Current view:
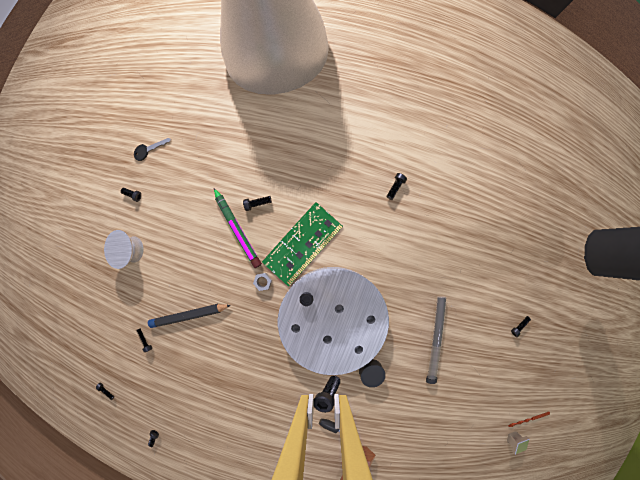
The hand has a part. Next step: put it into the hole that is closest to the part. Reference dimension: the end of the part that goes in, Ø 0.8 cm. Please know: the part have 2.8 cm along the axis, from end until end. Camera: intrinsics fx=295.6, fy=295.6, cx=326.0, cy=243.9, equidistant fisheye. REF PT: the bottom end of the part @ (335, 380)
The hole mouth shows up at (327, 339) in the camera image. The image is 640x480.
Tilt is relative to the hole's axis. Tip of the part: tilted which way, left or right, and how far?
18° to the right

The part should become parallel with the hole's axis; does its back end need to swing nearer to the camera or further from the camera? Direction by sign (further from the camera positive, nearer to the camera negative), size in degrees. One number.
-8

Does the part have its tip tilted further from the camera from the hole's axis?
No

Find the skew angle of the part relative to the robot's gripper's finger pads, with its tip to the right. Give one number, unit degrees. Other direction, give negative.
16

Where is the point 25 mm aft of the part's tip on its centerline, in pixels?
(323, 402)

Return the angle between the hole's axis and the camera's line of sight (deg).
18 deg

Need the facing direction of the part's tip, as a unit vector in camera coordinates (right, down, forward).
[0.28, -0.14, 0.95]

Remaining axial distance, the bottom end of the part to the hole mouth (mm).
Unclear at this size: roughly 87 to 117 mm. A closer look would settle it.

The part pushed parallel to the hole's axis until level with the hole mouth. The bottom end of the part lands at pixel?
(330, 339)

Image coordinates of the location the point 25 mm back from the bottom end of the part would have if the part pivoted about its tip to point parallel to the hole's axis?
(336, 398)

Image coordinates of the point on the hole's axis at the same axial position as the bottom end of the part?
(330, 380)
